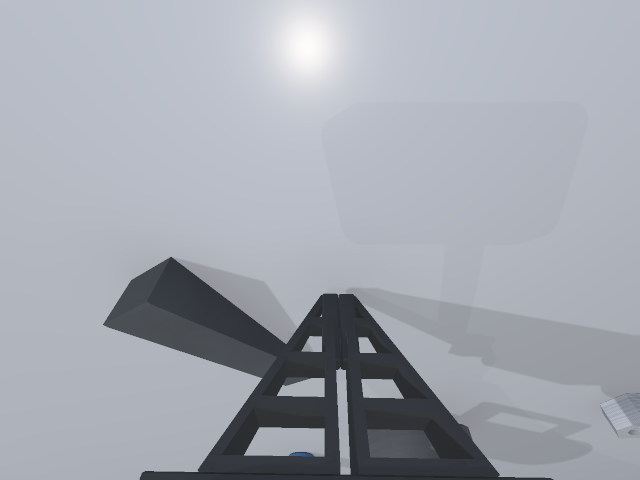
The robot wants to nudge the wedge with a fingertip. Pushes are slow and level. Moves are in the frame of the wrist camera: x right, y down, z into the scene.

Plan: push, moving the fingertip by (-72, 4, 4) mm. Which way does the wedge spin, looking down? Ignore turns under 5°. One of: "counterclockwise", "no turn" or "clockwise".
counterclockwise

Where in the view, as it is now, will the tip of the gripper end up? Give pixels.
(178, 306)

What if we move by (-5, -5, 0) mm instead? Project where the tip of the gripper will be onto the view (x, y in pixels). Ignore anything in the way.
(327, 286)

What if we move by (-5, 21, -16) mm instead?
(328, 360)
